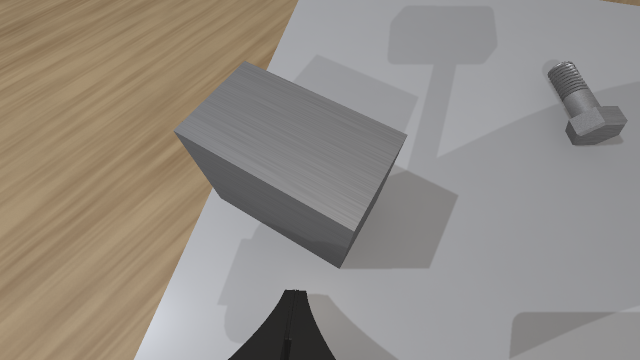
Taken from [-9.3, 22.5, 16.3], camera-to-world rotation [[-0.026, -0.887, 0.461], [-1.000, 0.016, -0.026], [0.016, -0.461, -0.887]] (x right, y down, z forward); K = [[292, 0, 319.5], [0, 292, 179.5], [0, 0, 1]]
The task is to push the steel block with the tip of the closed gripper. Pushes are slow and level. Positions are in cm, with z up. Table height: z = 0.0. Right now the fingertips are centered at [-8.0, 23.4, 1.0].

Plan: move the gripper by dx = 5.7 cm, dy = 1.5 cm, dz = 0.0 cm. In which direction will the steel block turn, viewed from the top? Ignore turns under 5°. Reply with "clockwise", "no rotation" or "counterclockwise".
clockwise

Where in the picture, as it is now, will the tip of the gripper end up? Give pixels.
[271, 195]

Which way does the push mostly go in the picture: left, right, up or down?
up
